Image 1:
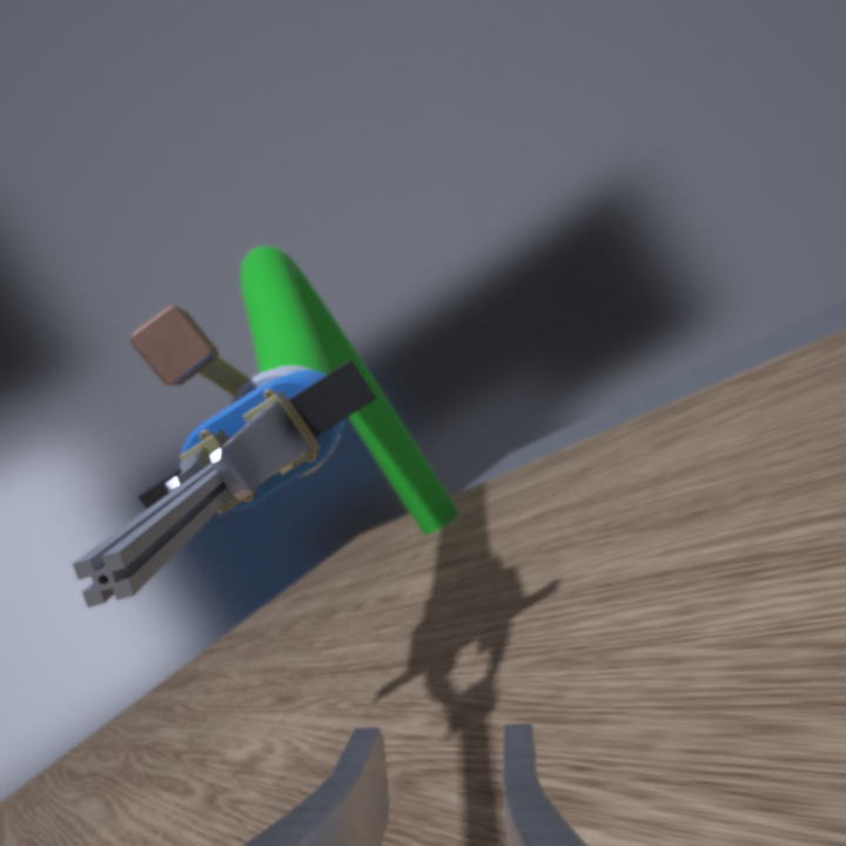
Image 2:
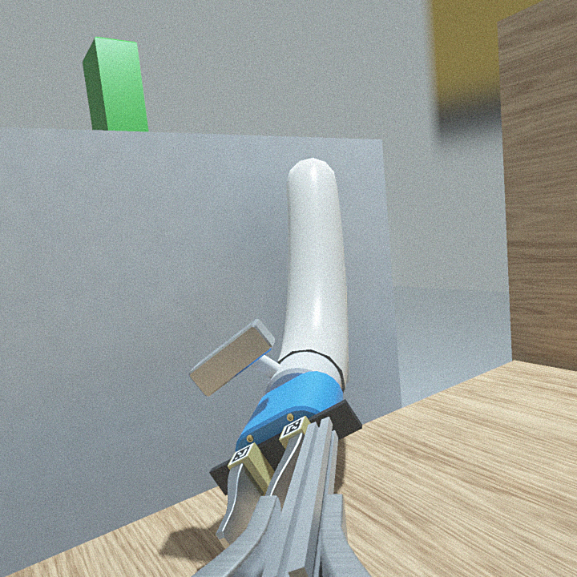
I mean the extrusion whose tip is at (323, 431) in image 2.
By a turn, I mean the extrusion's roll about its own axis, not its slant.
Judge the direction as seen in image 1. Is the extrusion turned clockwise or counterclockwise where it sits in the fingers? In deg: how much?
Clockwise, 18.2°

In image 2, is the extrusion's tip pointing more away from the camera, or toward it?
Away
